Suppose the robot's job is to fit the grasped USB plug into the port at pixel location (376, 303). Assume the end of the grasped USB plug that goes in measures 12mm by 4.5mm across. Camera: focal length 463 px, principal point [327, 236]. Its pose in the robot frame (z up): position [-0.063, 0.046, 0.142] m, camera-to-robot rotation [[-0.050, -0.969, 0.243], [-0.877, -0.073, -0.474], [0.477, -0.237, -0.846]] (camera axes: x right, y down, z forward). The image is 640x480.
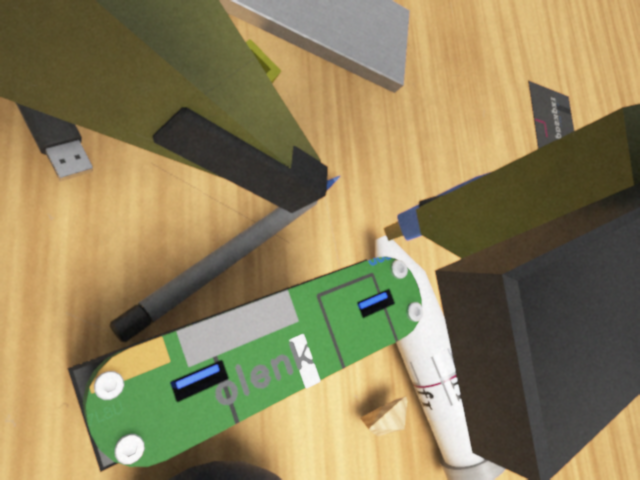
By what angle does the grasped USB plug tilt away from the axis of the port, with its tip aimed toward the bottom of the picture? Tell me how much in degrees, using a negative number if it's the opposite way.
-1

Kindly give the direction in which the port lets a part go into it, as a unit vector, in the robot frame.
[0.00, 0.00, -1.00]

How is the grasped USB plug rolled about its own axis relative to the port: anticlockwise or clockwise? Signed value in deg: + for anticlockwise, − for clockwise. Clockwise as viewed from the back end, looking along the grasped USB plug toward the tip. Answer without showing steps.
0

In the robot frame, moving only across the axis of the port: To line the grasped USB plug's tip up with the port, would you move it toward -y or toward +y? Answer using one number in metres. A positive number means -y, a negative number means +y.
-0.0104

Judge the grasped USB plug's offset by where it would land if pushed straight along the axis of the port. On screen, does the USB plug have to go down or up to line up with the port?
Down

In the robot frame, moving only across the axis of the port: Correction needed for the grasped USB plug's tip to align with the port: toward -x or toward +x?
-x

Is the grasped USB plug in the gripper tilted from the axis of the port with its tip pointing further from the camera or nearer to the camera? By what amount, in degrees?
12° further

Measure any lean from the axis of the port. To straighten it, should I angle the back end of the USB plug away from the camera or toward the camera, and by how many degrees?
Away from the camera, 12 degrees

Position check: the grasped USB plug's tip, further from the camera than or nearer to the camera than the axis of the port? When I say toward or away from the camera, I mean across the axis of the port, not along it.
further

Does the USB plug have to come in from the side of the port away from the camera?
Yes

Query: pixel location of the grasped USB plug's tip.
[402, 229]

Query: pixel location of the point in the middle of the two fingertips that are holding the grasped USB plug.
[463, 206]

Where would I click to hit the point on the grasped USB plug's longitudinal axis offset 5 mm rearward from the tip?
[409, 225]

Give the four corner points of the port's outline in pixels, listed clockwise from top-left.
[356, 302], [389, 288], [395, 304], [362, 318]

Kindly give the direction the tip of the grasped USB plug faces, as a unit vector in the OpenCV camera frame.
[-0.29, 0.17, 0.94]

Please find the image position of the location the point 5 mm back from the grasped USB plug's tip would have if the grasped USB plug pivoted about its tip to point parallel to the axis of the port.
[412, 224]
